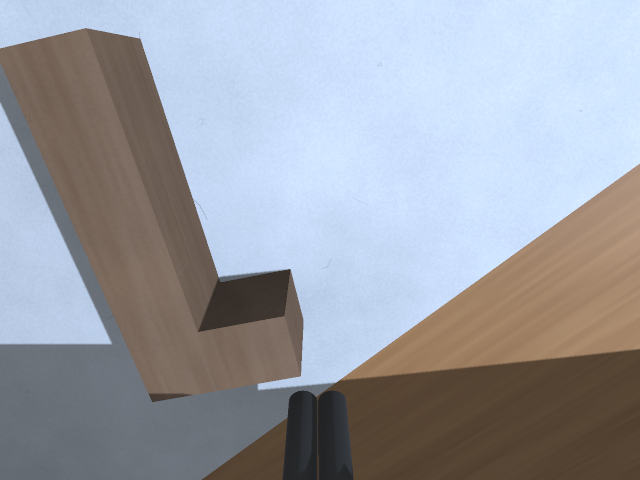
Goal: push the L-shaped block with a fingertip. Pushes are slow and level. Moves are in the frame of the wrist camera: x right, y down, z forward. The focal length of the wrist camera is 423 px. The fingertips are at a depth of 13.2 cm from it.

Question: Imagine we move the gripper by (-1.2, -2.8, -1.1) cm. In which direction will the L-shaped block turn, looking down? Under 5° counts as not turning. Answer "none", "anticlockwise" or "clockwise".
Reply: anticlockwise

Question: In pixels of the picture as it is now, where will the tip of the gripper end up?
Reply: (273, 319)

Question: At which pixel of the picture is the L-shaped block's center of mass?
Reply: (170, 248)

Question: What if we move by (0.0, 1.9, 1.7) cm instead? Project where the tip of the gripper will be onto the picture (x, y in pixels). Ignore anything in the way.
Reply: (317, 437)
